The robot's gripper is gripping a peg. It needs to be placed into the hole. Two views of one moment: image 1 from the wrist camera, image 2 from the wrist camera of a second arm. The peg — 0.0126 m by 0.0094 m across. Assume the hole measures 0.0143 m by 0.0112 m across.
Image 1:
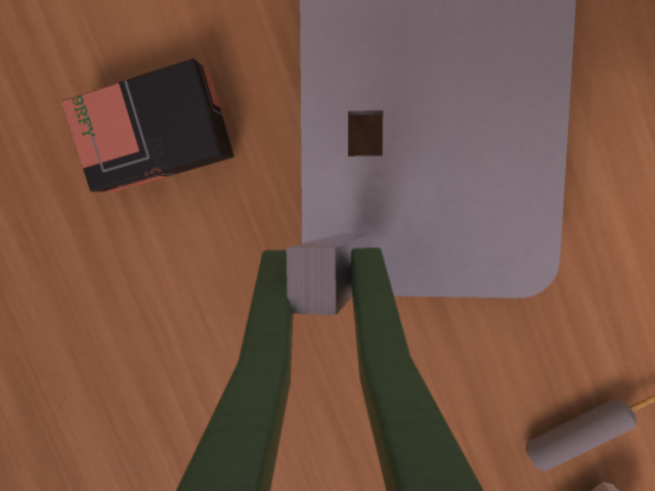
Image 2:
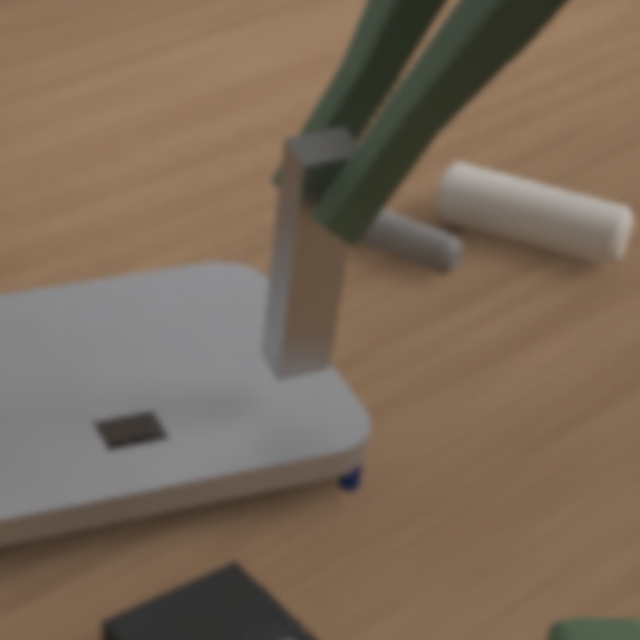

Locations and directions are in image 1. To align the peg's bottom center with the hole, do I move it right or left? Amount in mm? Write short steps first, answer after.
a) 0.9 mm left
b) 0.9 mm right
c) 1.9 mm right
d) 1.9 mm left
Bottom at [357, 253], hole at [365, 133]
Gap along the axis ≈ 12.0 mm
Pushed straight in, it lands at [358, 248]
Its miss has a component of 5.9 px left
Scale that way ≈ 3.06 px/mm
Offset = 5.9 / 3.06 = 1.9 mm
Final answer: c
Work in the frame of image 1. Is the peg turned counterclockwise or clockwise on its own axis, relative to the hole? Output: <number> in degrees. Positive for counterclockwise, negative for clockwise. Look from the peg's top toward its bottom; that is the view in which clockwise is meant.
+1
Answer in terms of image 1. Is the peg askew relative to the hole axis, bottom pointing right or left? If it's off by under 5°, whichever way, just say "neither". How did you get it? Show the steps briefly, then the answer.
Bottom at [357, 253]
50 mm back along its center line: [316, 277]
If it were straight, that would be at [351, 289]
The difference has a component of 35.0 px left
At about 5.1 px/mm, that's 35.0 / 5.1 = 6.9 mm
Its top leans asin(6.9 / 50) = 8° that way, so its bottom points right
Final answer: Right
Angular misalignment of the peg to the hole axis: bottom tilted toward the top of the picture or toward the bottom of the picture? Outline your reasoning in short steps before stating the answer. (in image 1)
Bottom at [357, 253]
50 mm back along its center line: [316, 277]
If it were straight, that would be at [351, 289]
The difference has a component of 10.0 px toward the top of the picture
At about 5.02 px/mm, that's 10.0 / 5.02 = 2.0 mm
Its top leans asin(2.0 / 50) = 2° that way, so its bottom points toward the bottom of the picture
Final answer: Down
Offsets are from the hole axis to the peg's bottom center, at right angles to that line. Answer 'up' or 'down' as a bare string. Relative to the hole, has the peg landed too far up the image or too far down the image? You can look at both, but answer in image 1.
down
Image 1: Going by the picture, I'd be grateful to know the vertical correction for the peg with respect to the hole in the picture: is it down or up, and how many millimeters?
Up, 37.4 mm
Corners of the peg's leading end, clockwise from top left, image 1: [342, 233], [372, 233], [373, 274], [342, 273]
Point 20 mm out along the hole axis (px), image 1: [364, 124]
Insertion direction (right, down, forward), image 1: [0.09, -0.12, 0.99]
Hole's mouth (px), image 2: [130, 430]
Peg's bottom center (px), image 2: [295, 361]
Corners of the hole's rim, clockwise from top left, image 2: [92, 421], [153, 410], [170, 439], [107, 451]
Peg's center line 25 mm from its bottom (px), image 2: [307, 270]
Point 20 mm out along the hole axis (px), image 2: [131, 353]
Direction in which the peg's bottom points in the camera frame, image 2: [-0.05, 0.61, 0.79]
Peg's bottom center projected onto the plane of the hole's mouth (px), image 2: [290, 405]
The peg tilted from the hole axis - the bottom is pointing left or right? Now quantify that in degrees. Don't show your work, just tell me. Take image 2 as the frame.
1° left
